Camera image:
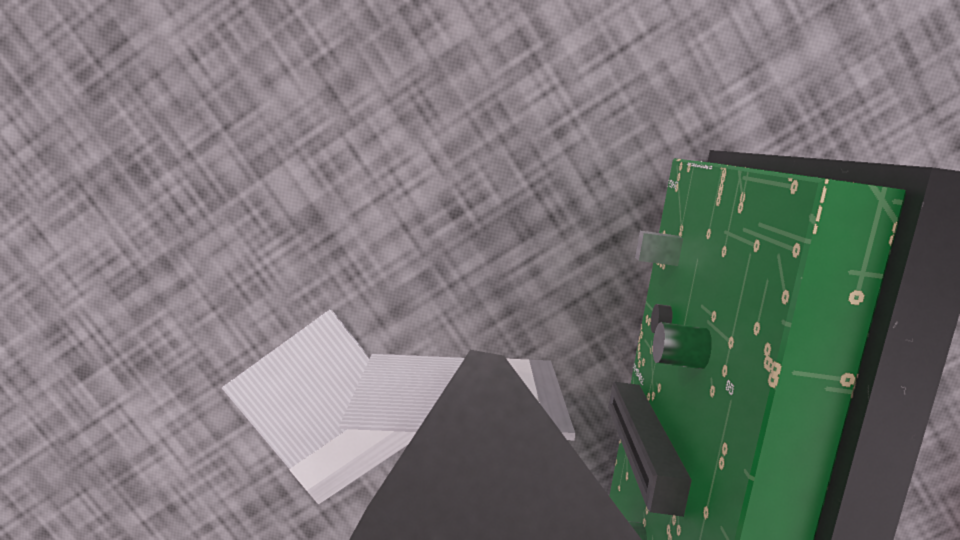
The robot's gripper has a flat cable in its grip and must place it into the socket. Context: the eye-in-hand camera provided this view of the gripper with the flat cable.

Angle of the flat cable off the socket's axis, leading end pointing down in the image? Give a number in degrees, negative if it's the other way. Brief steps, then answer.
Leading end at (561, 395)
30 mm back along its center line: (374, 386)
If it were straight, that would be at (376, 370)
The difference has a component of 16.8 px down in the image
At about 6.34 px/mm, that's 16.8 / 6.34 = 2.6 mm
Its tail end leans asin(2.6 / 30) = 5° that way, so its leading end points up in the image
Answer: -5
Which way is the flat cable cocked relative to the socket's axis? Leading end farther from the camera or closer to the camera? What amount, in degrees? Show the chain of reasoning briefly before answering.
If it were straight, the flat cable would be seen about 82° from end-on
It's seen about 81° from end-on
Its tail end leans 82 - 81 = 1° closer to the camera, so its leading end points farther from the camera
Answer: farther, 1°
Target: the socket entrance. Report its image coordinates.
(627, 436)
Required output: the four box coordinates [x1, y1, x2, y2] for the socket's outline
[611, 395, 648, 490]
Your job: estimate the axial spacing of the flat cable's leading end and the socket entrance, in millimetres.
11.1 mm
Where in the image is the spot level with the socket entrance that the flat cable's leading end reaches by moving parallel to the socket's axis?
(629, 404)
